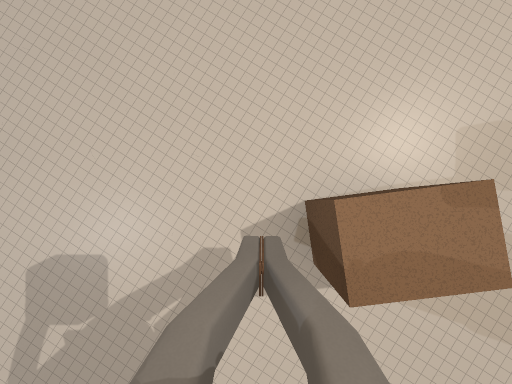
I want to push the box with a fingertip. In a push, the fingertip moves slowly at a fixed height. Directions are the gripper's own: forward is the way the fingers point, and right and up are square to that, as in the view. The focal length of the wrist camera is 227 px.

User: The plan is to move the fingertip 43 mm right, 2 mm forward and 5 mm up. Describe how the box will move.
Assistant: It slides along with almost no turn.

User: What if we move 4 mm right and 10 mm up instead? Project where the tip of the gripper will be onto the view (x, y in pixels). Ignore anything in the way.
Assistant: (269, 234)

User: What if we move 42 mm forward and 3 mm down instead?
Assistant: (261, 224)

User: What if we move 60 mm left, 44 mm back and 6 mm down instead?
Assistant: (108, 319)

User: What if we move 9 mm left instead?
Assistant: (245, 250)

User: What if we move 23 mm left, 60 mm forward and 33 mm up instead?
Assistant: (232, 171)

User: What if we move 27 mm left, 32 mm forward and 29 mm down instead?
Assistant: (224, 261)
